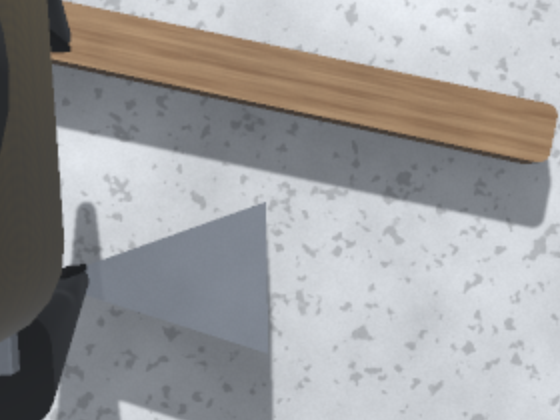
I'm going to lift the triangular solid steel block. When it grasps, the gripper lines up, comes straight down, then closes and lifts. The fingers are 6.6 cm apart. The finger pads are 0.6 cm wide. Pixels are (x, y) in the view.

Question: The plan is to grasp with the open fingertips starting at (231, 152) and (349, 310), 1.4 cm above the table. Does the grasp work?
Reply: No.
